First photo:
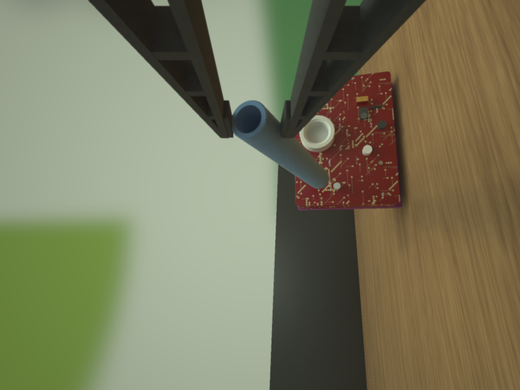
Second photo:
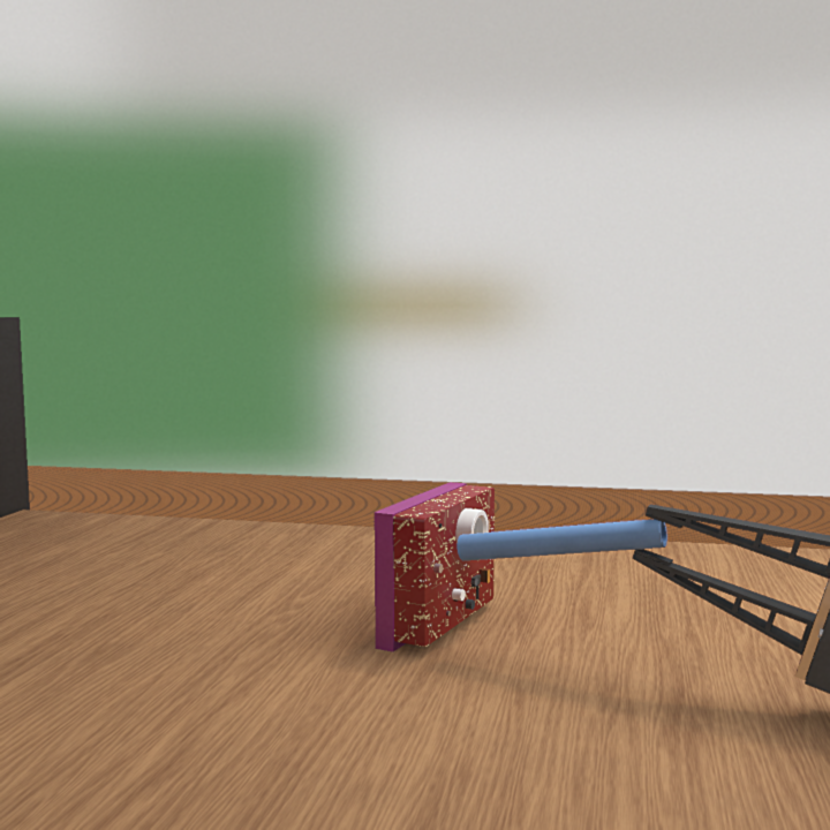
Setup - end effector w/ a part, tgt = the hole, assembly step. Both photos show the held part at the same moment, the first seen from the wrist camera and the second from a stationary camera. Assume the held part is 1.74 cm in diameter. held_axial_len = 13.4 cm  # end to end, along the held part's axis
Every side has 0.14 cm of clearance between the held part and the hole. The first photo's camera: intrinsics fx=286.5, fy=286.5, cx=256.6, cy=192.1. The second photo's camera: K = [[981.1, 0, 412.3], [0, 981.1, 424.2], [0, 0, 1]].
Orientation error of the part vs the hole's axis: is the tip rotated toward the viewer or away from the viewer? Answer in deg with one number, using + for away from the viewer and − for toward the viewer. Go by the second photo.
+2
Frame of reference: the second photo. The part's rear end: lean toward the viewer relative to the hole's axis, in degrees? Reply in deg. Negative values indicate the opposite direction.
+2
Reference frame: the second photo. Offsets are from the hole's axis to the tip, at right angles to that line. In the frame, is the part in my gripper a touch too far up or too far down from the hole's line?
down
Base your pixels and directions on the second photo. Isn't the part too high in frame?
No
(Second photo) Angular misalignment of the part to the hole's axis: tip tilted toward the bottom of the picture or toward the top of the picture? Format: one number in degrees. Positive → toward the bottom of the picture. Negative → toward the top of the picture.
+10
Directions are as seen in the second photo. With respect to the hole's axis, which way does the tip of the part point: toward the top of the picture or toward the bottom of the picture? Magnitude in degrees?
Down, 10°
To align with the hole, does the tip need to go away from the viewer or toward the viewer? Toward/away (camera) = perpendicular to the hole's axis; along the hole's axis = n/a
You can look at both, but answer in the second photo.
Away
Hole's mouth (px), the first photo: (316, 131)
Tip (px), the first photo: (318, 178)
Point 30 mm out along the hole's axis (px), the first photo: (315, 118)
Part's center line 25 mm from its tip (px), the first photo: (311, 172)
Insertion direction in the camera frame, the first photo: [0.25, 0.15, 0.96]
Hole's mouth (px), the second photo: (480, 531)
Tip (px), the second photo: (462, 547)
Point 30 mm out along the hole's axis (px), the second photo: (520, 536)
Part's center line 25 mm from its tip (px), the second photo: (497, 545)
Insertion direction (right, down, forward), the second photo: [-0.89, -0.06, 0.45]
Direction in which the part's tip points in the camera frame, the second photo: [-0.88, 0.12, 0.46]
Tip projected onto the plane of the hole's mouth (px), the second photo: (454, 546)
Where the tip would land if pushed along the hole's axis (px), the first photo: (319, 180)
